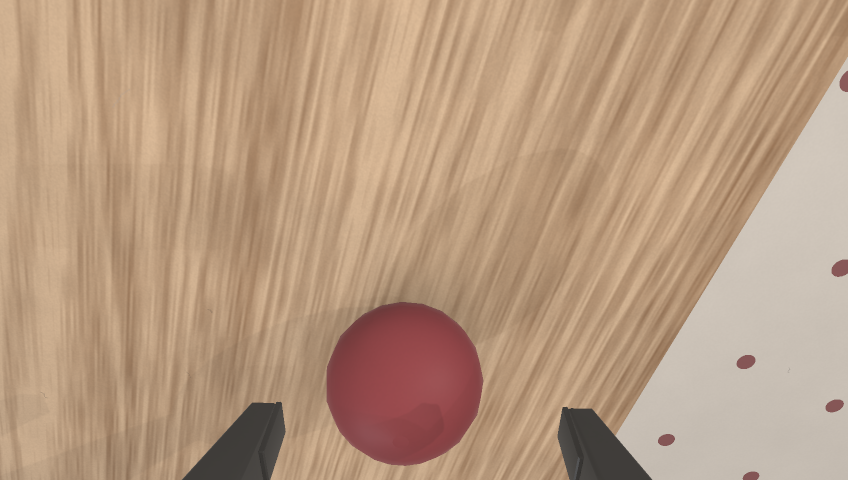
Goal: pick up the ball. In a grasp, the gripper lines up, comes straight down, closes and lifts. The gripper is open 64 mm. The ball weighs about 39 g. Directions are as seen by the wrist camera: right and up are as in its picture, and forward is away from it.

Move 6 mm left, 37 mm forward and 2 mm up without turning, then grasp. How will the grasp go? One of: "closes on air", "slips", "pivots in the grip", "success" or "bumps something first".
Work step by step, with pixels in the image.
Open fingertips: [297, 366] and [508, 370]
Their height above the table: 30 mm
Way in: clear.
The fingers overlap it by 19 mm from their tips.
Width at the pads: 46 mm
Once gripped, the pads press on it about 15° from head-on.
Weight: about 39 g
Center of mass: [404, 380], 9 mm horizontally from the middle of where it's gripped
The pads can hold that.
Answer: success
